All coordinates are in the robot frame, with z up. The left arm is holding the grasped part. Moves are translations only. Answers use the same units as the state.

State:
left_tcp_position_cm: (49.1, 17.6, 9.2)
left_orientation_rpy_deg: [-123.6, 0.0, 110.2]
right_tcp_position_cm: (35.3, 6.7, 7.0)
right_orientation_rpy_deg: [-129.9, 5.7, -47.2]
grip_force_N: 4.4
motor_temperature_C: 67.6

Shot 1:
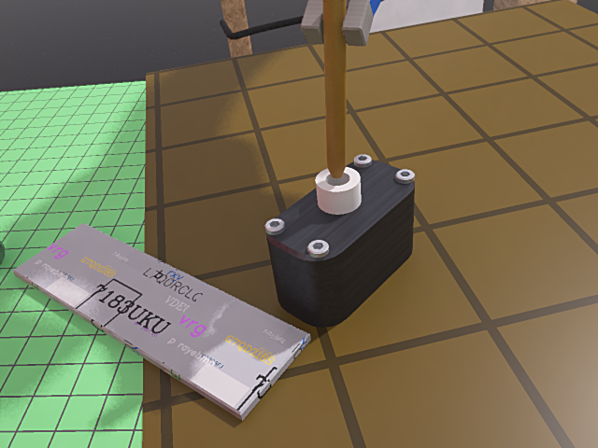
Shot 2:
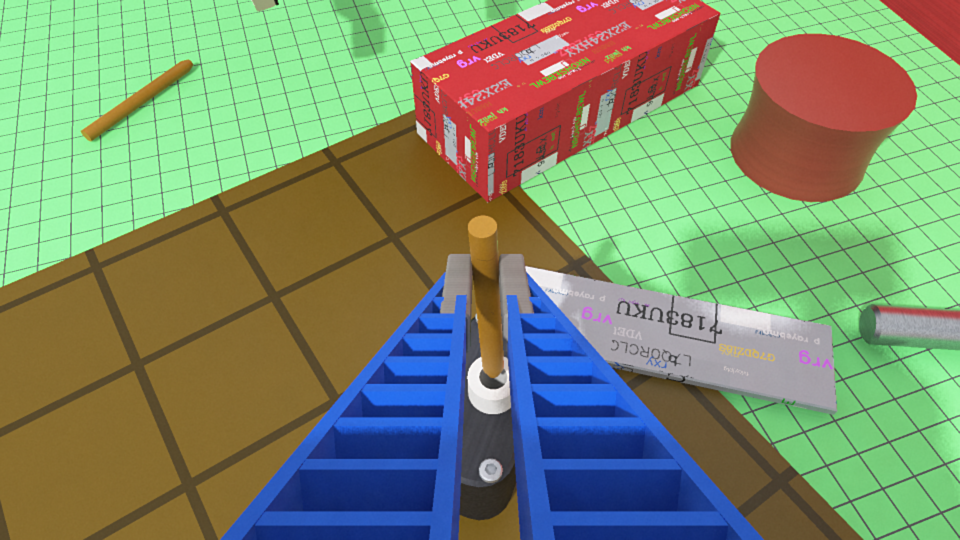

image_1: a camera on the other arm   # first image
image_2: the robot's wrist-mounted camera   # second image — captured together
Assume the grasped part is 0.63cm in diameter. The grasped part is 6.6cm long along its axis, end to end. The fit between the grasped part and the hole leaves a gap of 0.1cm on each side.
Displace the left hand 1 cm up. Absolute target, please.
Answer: (49.1, 17.6, 10.2)
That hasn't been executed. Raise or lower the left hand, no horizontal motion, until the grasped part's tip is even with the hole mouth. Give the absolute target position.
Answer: (49.1, 17.6, 9.0)
